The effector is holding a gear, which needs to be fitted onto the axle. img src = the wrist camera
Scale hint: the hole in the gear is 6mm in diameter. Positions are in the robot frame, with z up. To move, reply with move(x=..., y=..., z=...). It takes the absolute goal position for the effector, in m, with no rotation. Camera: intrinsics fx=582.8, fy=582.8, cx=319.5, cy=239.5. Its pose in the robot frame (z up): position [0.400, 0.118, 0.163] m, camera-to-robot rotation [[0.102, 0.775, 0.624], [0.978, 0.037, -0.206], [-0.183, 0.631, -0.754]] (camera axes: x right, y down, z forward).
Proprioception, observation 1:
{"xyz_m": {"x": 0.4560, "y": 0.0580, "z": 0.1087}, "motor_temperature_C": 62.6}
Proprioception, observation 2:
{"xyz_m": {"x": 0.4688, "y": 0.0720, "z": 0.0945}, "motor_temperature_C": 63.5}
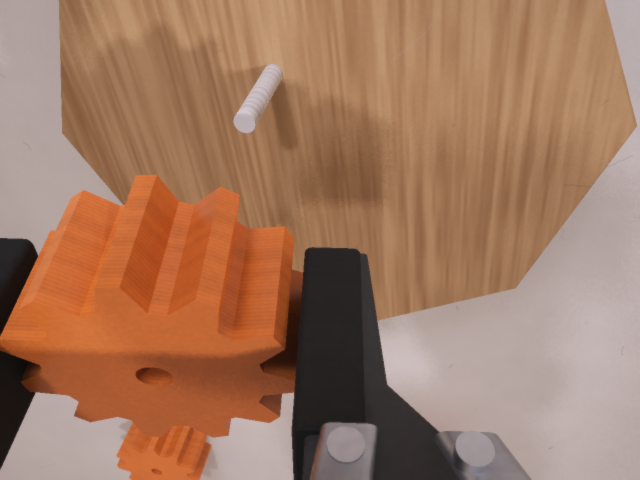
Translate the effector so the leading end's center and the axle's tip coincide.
move(x=0.4649, y=0.0705, z=0.0456)
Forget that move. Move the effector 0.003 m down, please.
move(x=0.4688, y=0.0720, z=0.0915)
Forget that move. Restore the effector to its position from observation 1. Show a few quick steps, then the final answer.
Now at {"x": 0.4688, "y": 0.0720, "z": 0.0945}
Move by {"x": -0.0128, "y": -0.0140, "z": 0.0142}
x: 0.4688 - 0.0128 = 0.4560
y: 0.0720 - 0.0140 = 0.0580
z: 0.0945 + 0.0142 = 0.1087
Final answer: move(x=0.4560, y=0.0580, z=0.1087)
